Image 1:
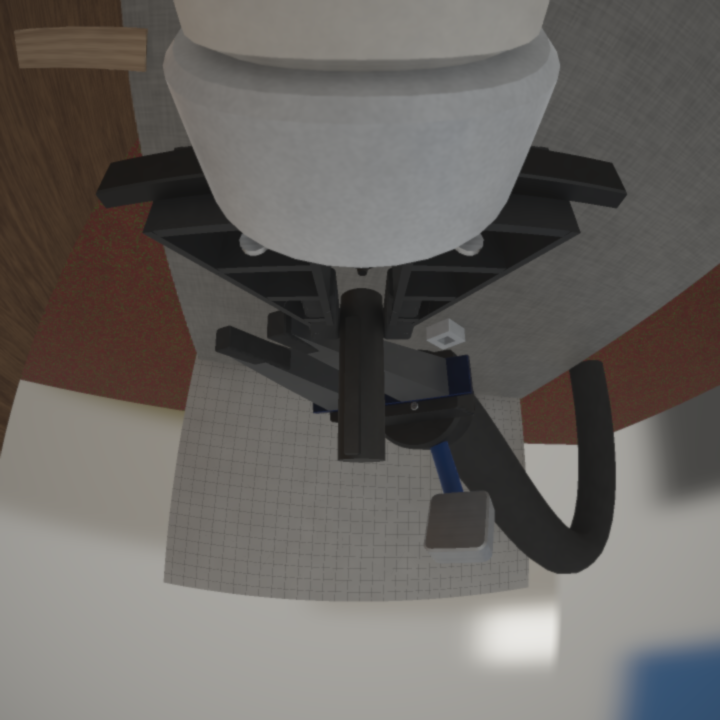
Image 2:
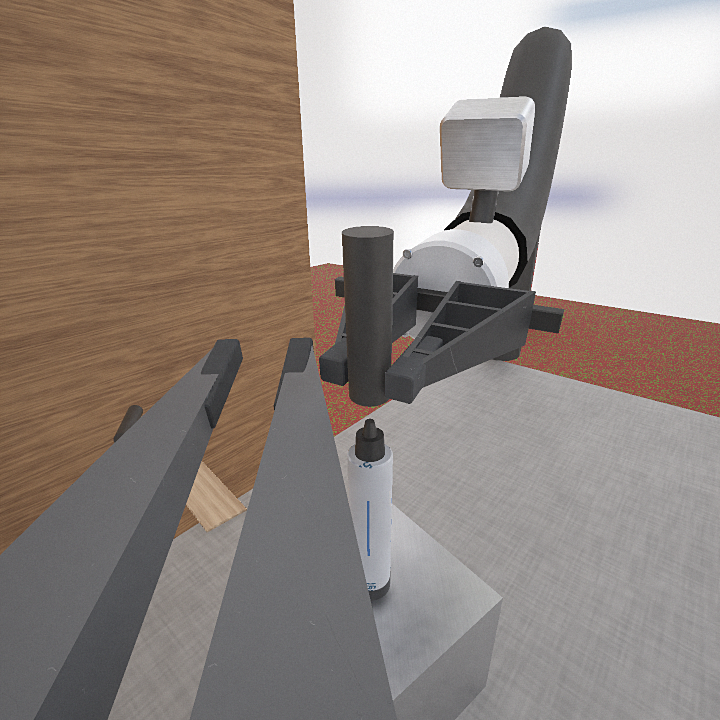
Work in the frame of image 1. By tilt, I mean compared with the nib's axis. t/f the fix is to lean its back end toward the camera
true

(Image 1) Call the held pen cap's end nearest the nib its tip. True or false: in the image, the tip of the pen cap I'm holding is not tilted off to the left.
False
